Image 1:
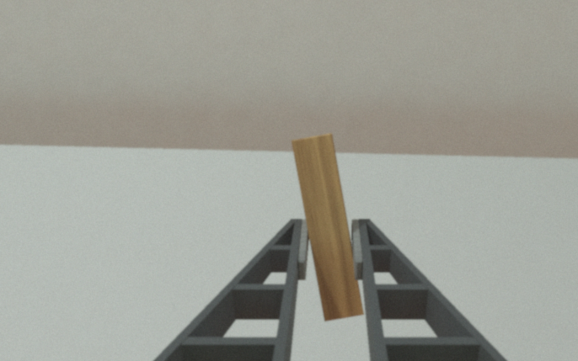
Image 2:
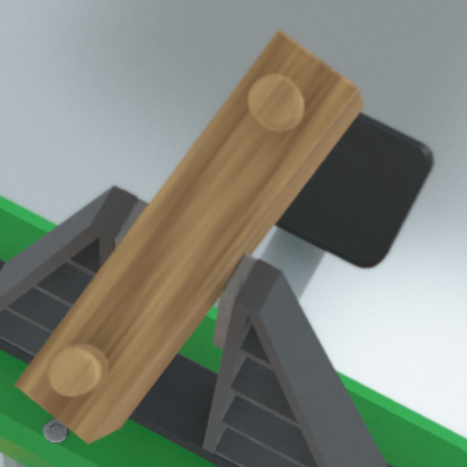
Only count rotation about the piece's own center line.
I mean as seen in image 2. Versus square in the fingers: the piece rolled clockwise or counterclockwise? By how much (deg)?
Clockwise, 10°
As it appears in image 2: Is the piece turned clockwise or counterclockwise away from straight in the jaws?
Clockwise
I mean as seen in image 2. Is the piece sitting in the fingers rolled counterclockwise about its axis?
No
